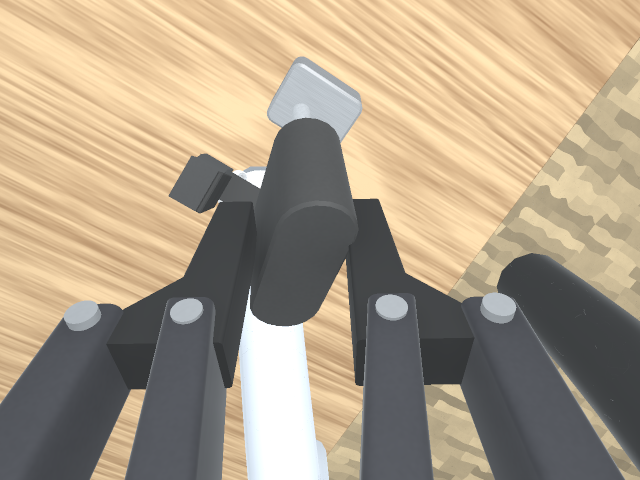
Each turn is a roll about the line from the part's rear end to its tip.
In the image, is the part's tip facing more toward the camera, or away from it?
Away
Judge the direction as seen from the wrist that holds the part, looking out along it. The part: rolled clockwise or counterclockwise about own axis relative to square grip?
Clockwise
